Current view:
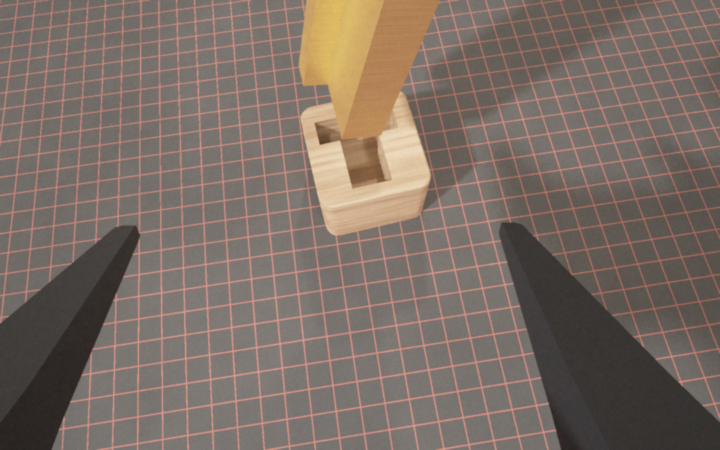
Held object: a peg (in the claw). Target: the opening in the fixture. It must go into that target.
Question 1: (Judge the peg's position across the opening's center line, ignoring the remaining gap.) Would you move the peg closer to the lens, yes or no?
Yes
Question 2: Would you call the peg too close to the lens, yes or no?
No
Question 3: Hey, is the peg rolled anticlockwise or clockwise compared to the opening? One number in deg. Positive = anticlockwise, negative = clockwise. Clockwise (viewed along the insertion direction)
0
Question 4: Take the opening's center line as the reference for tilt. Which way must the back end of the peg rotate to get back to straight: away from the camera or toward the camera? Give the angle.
Toward the camera, 2°
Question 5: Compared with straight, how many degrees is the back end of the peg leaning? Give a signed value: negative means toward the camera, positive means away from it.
+2°
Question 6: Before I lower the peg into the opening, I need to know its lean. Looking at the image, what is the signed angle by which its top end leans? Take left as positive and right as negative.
-13°
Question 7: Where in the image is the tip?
(351, 99)
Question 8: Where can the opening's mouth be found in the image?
(362, 148)
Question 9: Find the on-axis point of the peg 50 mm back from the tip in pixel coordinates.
(375, 17)
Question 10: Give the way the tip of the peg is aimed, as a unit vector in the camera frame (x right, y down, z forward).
[-0.20, 0.38, 0.90]
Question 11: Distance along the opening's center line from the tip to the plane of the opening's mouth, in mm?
43.3 mm
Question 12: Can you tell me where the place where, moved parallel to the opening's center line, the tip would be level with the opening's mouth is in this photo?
(354, 145)
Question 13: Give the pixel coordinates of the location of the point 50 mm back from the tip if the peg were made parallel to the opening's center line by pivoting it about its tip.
(345, 19)
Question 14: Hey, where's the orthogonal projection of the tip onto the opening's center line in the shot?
(360, 102)
